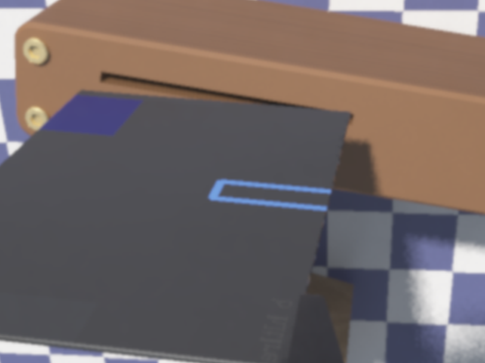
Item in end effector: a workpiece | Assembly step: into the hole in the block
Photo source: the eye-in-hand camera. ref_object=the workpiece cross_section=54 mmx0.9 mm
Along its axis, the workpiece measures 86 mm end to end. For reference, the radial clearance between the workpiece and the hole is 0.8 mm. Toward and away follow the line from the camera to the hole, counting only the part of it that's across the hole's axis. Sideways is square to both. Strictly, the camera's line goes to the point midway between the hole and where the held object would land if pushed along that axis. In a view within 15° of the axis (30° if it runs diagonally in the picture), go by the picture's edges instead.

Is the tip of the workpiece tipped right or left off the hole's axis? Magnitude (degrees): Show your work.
Tip at (213, 102)
50 mm back along its center line: (142, 211)
If it were straight, that would be at (154, 210)
The difference has a component of 10.1 px left
At about 6.83 px/mm, that's 10.1 / 6.83 = 1.5 mm
Its rear end leans asin(1.5 / 50) = 2° that way, so its tip points right
=> right, 2°

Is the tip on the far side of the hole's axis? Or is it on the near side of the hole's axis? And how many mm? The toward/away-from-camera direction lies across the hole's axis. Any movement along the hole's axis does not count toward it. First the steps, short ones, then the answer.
Tip at (213, 102), hole at (226, 98)
Gap along the axis ≈ 17.6 mm
Pushed straight in, it lands at (228, 75)
Its miss has a component of 20.6 px to the near side
Scale that way ≈ 4.47 px/mm
Offset = 20.6 / 4.47 = 4.6 mm
=> near side, 4.6 mm

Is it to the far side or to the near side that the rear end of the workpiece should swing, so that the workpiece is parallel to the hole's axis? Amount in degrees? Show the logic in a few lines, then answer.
If it were straight, the workpiece would be seen about 21° from end-on
It's seen about 23° from end-on
Its rear end leans 23 - 21 = 2° to the far side, so its tip points to the near side
=> near side, 2°

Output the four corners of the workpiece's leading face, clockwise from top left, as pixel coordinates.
(88, 89), (343, 110), (343, 115), (88, 94)

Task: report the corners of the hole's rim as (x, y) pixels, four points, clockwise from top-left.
(100, 71), (354, 114), (352, 125), (100, 82)

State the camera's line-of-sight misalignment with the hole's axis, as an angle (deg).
21°

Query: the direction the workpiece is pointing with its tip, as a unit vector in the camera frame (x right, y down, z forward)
[0.15, -0.55, 0.82]

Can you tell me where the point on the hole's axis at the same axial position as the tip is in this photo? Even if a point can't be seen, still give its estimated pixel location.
(211, 126)
